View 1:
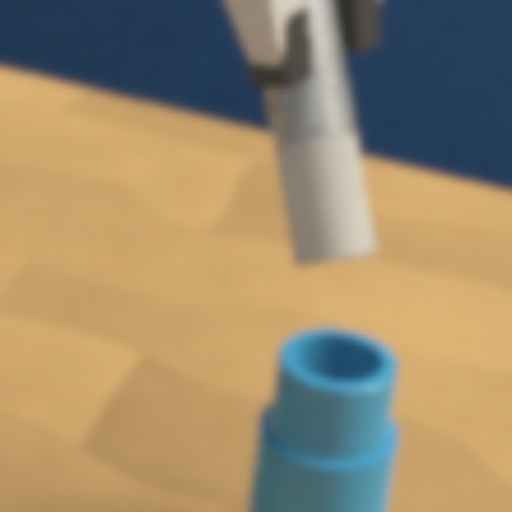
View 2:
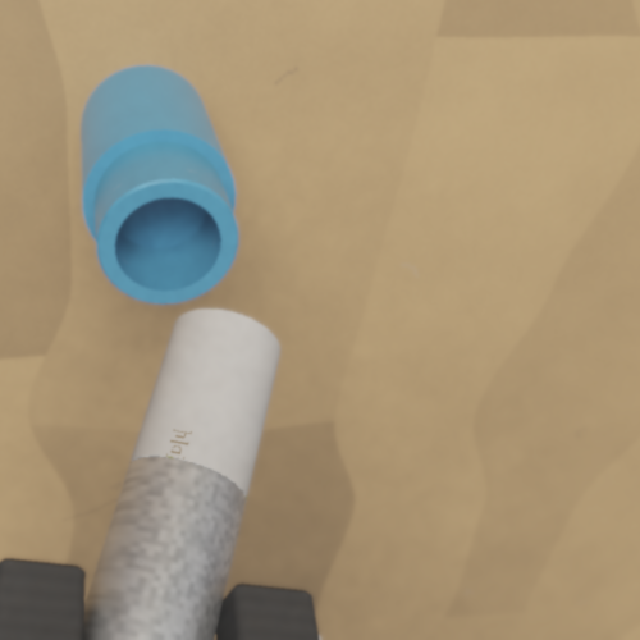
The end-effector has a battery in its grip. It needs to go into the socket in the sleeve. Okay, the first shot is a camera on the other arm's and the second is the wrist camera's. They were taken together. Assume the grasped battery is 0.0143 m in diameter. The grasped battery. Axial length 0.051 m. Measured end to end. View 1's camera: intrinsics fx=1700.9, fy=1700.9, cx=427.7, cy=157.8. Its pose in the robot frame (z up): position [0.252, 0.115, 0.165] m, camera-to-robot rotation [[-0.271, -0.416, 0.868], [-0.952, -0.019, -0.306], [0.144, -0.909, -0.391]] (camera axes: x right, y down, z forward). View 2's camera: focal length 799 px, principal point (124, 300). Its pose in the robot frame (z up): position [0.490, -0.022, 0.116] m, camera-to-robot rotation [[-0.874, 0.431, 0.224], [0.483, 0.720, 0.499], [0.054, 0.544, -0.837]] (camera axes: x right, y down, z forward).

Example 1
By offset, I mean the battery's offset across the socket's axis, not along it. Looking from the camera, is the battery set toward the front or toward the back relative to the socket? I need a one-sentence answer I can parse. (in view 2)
It is set toward the back.
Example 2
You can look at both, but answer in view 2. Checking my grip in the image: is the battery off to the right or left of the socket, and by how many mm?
Right, 5.0 mm
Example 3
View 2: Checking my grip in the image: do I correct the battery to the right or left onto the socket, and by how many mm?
Left, 5.0 mm
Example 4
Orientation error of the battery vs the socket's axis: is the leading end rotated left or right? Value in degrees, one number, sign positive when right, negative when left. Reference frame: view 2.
25
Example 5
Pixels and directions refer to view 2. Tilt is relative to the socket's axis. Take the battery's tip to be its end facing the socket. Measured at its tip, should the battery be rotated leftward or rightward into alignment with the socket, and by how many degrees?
Leftward, 25°
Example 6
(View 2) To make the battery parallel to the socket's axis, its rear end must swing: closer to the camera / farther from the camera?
Closer
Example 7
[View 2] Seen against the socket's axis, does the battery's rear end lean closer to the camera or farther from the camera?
Farther
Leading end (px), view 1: (335, 260)
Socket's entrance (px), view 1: (338, 358)
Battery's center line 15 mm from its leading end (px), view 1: (321, 175)
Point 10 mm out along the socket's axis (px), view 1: (345, 309)
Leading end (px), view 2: (226, 338)
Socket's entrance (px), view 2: (168, 245)
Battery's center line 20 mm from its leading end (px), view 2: (188, 477)
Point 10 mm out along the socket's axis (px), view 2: (175, 280)
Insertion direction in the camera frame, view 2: [-0.05, -0.54, 0.84]
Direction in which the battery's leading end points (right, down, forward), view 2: [0.30, -0.80, 0.52]
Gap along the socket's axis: 22.0 mm
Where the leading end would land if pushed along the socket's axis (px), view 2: (203, 255)
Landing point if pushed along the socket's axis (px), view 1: (320, 370)
